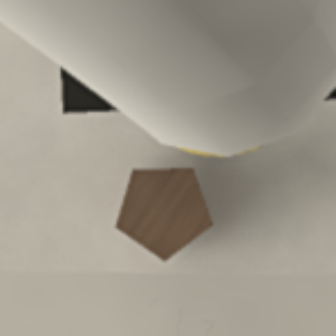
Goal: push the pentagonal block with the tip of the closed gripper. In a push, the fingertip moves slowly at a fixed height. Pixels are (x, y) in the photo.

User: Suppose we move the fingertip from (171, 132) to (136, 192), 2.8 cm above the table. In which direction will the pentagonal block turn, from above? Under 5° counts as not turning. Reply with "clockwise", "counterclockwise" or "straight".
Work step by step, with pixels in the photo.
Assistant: In the photo, it goes mostly down.
The center of mass is at (165, 209).
The push's line passes left of the center of mass.
Pushing down, left of the center of mass, turns it counterclockwise.
Answer: counterclockwise
